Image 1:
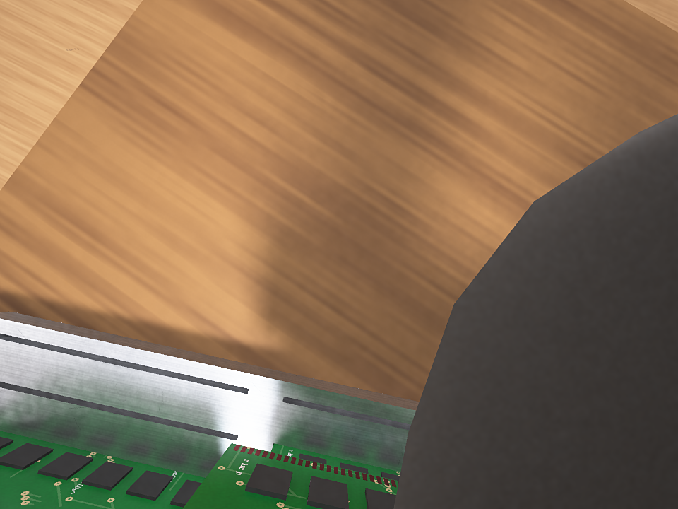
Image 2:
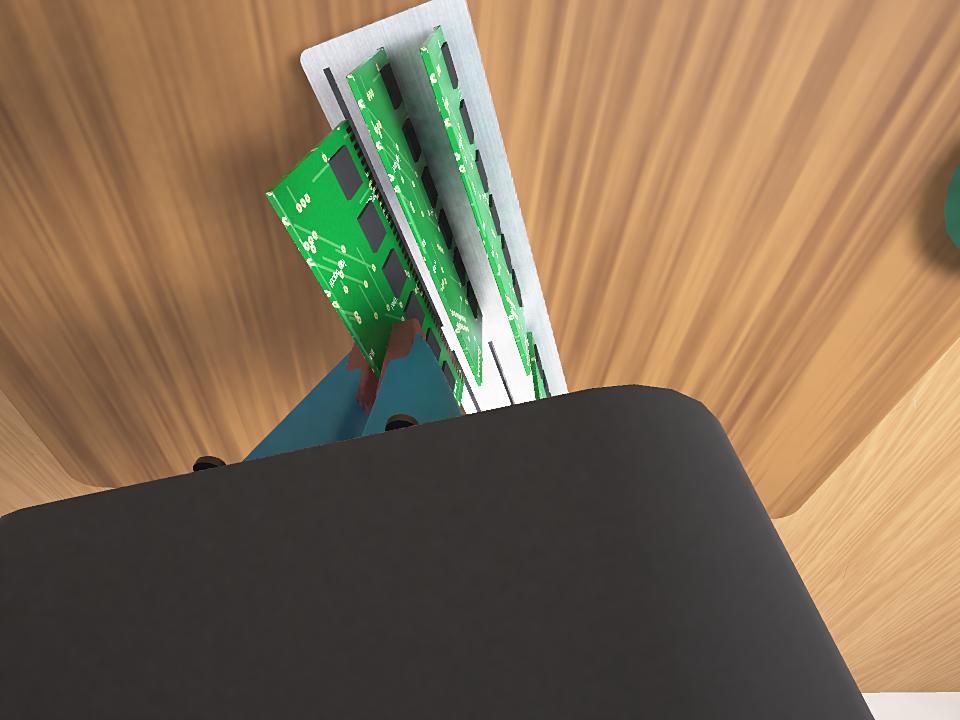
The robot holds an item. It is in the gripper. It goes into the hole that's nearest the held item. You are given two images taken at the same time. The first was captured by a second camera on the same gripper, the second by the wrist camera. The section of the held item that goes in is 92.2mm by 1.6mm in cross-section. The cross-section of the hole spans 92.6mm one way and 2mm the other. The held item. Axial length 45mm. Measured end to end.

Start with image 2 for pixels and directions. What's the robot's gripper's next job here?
Tilt the item's rear end 4 degrees right and 3 degrees closer to the camera, pivoting on its leading end. Move the item 10.9 mm left and 4.0 mm closer to the camera. Then push it straight in.

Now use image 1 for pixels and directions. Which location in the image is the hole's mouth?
(412, 427)

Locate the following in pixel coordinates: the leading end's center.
(391, 482)

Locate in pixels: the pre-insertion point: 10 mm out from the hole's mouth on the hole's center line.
(418, 442)

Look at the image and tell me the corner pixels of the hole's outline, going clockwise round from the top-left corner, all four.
(289, 397), (538, 453), (537, 458), (287, 403)

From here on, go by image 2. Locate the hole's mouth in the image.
(394, 220)

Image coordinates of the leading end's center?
(415, 275)

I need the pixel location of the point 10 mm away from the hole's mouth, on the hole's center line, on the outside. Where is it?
(389, 234)

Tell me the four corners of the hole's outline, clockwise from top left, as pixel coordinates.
(326, 77), (332, 74), (442, 322), (437, 323)

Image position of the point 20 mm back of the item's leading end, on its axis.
(401, 313)

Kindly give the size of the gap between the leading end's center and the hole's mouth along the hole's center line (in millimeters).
23.1

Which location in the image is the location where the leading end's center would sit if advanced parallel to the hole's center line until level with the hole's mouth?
(422, 241)

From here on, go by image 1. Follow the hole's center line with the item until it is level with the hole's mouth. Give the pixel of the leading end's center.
(381, 440)

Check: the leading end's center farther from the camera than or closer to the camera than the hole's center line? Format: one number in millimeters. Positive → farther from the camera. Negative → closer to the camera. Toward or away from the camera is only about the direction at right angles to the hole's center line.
0.5
